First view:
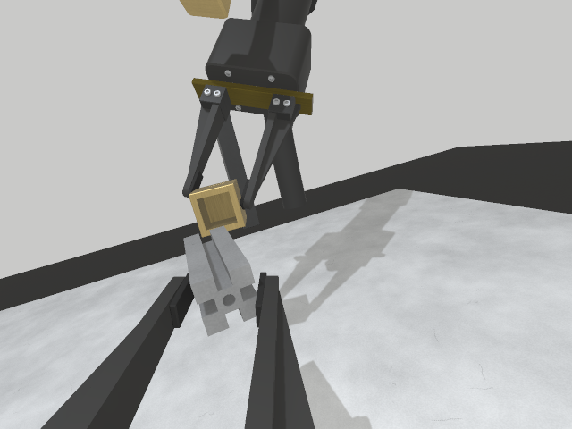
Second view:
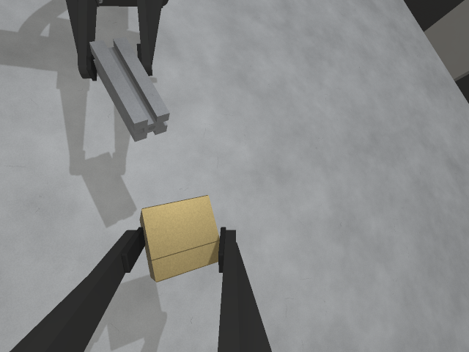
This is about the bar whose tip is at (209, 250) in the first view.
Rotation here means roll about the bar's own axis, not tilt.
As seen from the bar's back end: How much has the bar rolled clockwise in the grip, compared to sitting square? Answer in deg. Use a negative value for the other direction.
-12
